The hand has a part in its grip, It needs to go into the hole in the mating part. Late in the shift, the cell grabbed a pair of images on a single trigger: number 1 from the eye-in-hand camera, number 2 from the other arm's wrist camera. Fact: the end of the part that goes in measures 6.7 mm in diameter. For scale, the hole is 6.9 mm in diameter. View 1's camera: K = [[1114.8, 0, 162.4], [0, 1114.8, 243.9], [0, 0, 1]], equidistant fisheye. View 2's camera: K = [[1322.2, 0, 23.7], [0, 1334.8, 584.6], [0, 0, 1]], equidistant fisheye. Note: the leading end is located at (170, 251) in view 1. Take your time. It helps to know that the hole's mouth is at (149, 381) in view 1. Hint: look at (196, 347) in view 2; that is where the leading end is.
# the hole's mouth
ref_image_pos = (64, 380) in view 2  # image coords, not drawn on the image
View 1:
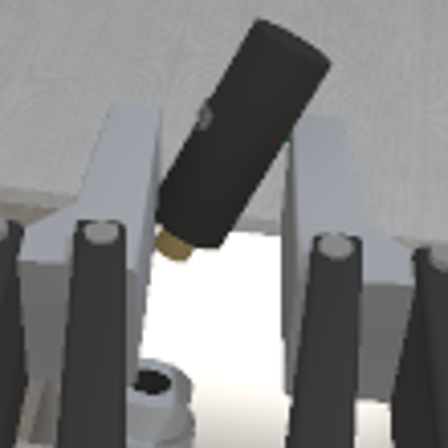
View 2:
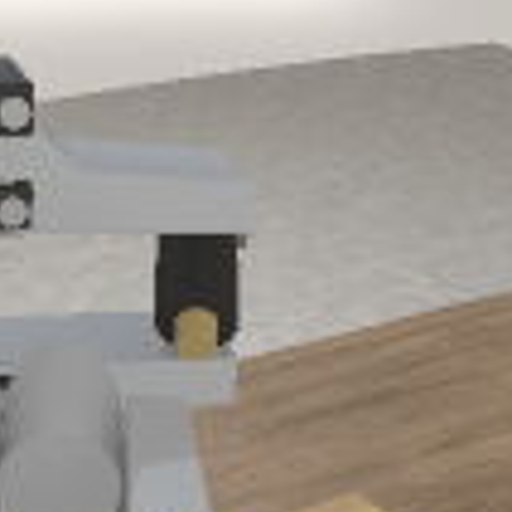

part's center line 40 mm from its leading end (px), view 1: (289, 48)
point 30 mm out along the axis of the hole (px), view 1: (179, 208)
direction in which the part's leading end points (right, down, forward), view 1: [-0.47, 0.80, 0.38]
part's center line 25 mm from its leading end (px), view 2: (196, 240)
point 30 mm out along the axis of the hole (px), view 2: (68, 291)
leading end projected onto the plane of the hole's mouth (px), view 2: (201, 388)
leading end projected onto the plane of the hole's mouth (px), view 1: (158, 317)

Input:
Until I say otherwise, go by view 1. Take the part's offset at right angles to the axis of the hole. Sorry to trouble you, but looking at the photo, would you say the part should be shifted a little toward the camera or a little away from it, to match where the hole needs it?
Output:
toward

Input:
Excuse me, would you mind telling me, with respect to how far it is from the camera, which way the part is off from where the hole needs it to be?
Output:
Too far from the camera

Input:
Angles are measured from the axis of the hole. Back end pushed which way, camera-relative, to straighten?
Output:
Toward the camera.

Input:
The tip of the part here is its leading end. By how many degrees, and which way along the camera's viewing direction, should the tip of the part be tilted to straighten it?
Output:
2° away from the camera

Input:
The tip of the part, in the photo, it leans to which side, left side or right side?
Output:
left

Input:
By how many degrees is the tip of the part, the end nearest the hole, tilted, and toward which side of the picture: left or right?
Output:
19° to the left

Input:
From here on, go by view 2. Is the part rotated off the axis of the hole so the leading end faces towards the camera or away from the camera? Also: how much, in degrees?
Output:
away, 19 deg

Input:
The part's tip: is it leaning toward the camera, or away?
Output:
away
